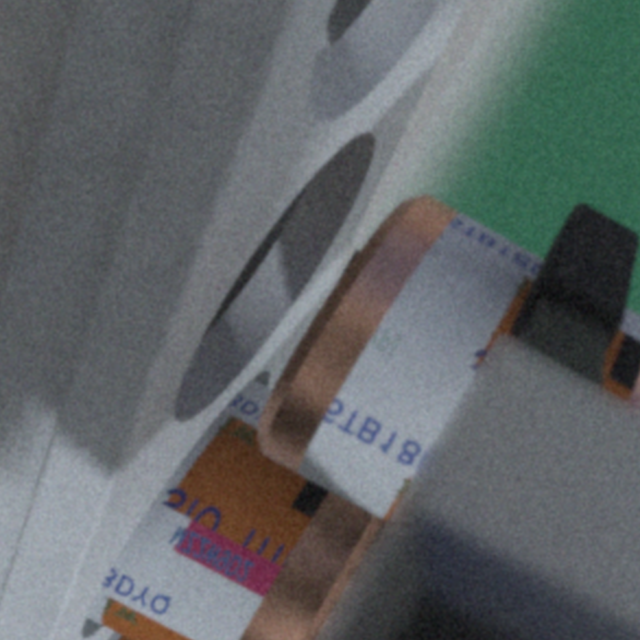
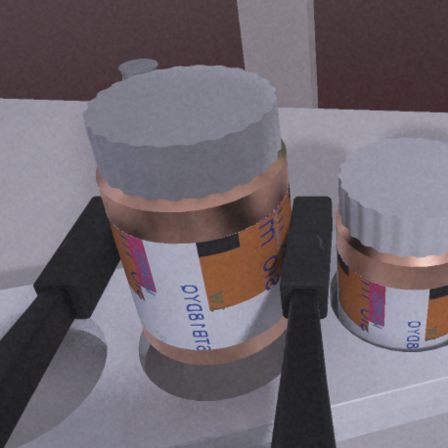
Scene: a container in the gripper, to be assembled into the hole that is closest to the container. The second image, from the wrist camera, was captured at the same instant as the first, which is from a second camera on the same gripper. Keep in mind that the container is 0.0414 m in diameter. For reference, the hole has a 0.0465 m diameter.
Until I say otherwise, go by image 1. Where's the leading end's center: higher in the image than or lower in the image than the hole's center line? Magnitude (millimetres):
Lower, 1.2 mm
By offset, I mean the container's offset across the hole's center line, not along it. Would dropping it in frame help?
No
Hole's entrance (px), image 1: (284, 271)
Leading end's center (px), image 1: (338, 312)
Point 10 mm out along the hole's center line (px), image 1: (346, 306)
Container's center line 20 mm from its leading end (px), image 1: (461, 380)
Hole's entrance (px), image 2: (224, 329)
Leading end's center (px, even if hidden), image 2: (222, 307)
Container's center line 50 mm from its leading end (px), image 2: (192, 149)
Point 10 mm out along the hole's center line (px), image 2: (219, 304)
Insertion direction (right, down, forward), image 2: [0.00, 0.82, 0.57]
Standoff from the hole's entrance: 9.6 mm
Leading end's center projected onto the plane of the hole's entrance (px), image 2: (227, 331)
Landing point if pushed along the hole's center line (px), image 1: (279, 279)
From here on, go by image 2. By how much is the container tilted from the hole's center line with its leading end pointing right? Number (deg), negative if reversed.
0
